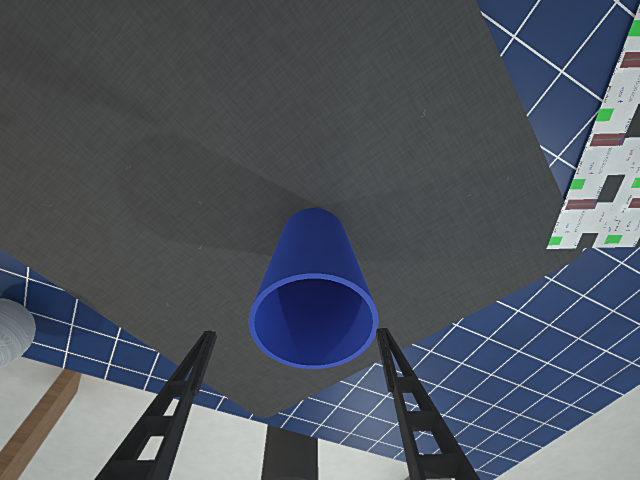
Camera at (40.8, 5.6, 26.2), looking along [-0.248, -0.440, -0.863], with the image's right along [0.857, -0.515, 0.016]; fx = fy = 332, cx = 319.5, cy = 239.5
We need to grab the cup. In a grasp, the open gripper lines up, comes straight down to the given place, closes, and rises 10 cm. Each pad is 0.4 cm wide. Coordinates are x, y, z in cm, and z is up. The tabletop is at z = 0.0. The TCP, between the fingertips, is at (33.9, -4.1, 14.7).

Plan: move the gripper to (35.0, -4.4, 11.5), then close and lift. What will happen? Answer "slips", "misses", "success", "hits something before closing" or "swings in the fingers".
misses
